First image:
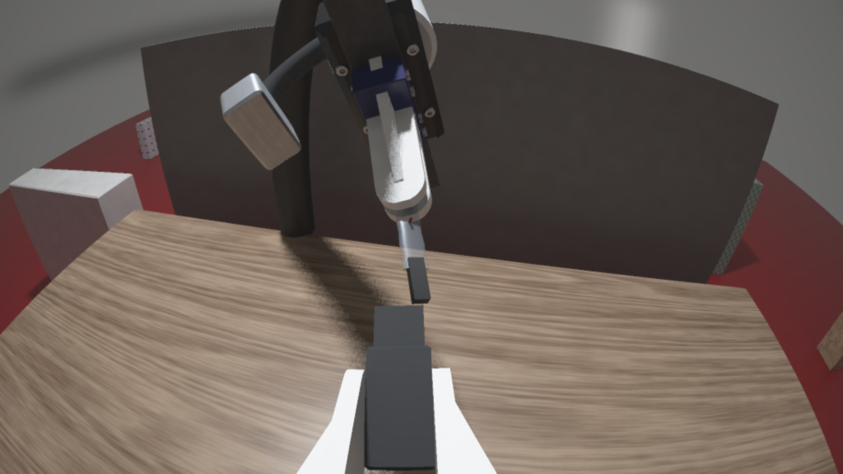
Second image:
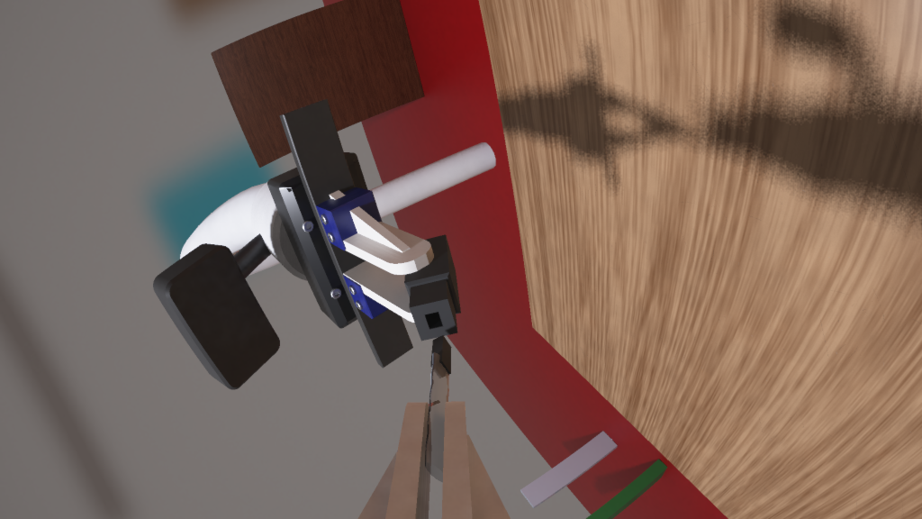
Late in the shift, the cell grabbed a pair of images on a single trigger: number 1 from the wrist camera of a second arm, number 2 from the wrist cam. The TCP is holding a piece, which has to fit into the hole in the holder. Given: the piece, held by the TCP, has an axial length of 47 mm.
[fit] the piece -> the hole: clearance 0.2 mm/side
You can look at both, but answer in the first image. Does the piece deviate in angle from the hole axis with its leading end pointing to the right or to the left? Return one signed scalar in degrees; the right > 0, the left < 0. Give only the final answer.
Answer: 7
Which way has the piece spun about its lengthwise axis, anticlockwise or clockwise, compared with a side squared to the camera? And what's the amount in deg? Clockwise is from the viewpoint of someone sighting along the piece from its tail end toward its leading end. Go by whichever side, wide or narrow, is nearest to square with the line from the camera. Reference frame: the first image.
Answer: Can't tell exactly from this view: probably between 0° and 28° anticlockwise. I'd look again from closer, or from another side.
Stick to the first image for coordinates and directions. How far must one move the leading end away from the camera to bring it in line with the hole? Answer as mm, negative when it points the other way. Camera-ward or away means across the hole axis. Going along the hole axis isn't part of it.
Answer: -0.6
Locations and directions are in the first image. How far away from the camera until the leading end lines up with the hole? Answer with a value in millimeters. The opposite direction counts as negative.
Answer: -0.6
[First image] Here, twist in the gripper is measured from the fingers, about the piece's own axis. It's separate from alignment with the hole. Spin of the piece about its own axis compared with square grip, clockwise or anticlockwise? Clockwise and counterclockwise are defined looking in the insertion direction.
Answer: Anticlockwise
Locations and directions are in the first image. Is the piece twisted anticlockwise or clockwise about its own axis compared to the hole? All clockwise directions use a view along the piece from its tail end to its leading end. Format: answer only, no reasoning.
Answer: Anticlockwise
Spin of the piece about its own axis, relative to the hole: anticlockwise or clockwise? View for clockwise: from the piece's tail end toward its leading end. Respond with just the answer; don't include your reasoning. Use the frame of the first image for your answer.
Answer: Anticlockwise
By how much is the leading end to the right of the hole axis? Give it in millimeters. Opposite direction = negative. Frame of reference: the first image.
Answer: 5.6
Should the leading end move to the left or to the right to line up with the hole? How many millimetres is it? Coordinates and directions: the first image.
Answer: Left, 5.6 mm
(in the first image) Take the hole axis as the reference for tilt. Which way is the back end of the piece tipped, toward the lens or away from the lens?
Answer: Toward the lens
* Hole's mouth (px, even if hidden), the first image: [400, 313]
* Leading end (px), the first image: [421, 301]
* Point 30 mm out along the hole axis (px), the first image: [400, 221]
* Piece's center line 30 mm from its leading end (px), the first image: [406, 211]
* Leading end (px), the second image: [442, 343]
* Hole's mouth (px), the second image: [434, 320]
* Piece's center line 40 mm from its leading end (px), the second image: [437, 447]
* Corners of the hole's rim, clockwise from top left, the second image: [425, 315], [438, 312], [442, 326], [429, 329]
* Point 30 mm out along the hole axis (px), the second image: [436, 398]
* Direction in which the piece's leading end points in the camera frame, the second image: [-0.02, -0.35, 0.94]
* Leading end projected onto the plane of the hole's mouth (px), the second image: [441, 335]
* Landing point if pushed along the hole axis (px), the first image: [421, 314]
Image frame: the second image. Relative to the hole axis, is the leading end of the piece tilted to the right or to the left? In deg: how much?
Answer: Right, 3°
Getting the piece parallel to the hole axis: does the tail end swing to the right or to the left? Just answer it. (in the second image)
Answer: Right
